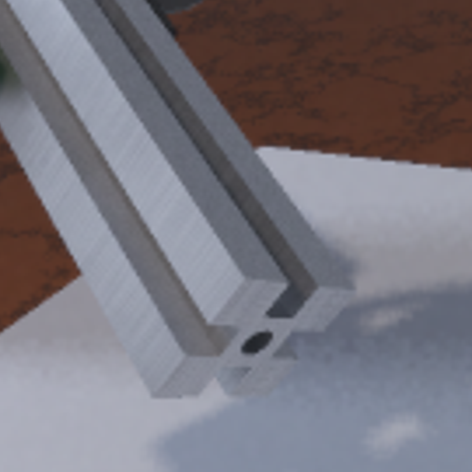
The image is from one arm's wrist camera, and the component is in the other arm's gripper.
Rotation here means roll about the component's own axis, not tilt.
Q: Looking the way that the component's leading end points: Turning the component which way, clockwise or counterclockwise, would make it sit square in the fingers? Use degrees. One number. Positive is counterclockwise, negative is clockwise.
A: -24

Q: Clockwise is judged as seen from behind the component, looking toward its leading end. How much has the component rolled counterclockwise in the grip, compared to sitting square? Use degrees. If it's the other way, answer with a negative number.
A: 24
